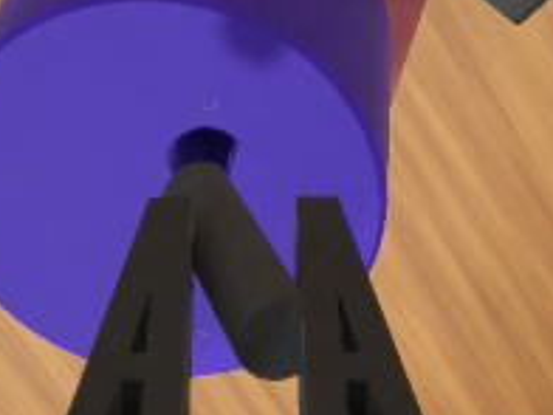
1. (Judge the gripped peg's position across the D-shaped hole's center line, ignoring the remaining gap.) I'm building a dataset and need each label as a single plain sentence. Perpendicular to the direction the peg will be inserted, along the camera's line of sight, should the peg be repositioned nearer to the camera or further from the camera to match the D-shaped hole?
It should be repositioned further from the camera.
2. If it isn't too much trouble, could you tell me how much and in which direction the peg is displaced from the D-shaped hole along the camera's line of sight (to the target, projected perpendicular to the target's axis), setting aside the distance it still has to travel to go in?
5 mm toward the camera
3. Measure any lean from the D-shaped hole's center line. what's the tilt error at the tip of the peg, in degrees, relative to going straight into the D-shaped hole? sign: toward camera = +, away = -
-14°
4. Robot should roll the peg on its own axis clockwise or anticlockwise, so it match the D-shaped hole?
clockwise
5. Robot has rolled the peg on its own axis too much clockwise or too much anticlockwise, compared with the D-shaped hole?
anticlockwise
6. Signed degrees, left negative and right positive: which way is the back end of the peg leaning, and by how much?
+16°
